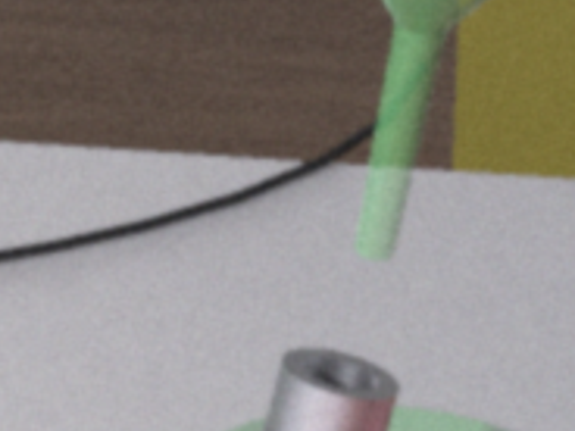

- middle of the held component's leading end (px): (374, 251)
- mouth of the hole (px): (340, 373)
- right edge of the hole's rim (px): (377, 383)
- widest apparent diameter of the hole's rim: 77 px
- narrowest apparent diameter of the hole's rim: 27 px
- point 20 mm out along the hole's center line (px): (377, 241)
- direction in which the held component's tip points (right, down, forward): [-0.16, 0.88, 0.46]
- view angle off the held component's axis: 63.2°
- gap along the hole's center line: 17.7 mm
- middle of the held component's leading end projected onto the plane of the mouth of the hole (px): (341, 367)
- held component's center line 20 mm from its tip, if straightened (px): (411, 117)

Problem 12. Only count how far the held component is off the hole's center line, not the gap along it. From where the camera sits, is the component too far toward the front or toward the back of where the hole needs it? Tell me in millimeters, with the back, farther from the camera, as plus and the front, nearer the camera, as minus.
+2.3 mm

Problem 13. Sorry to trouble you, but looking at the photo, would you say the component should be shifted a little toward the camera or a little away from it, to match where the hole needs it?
toward

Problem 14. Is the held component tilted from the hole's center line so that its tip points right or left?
right

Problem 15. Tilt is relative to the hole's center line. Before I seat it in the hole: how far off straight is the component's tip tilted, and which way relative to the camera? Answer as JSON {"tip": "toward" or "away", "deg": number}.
{"tip": "away", "deg": 7.8}
